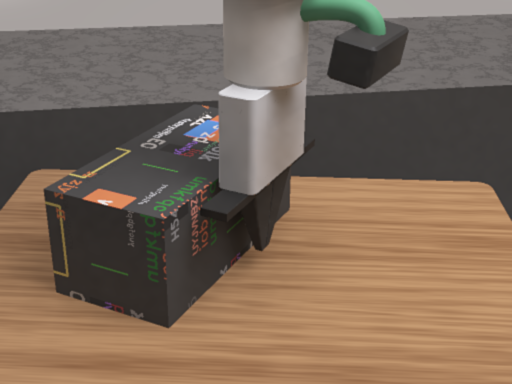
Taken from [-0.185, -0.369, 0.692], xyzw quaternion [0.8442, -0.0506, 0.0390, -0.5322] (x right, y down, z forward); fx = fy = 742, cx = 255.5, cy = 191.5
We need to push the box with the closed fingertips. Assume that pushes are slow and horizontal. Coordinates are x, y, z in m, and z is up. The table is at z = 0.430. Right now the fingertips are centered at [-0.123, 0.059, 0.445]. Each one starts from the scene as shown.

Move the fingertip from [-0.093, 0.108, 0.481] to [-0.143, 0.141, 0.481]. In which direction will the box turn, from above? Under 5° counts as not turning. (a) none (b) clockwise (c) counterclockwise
c

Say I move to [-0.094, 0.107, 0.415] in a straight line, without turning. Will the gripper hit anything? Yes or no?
Yes

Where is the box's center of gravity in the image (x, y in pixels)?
[183, 200]

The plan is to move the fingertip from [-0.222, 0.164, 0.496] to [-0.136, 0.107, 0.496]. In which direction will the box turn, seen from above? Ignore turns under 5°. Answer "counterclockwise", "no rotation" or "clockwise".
clockwise
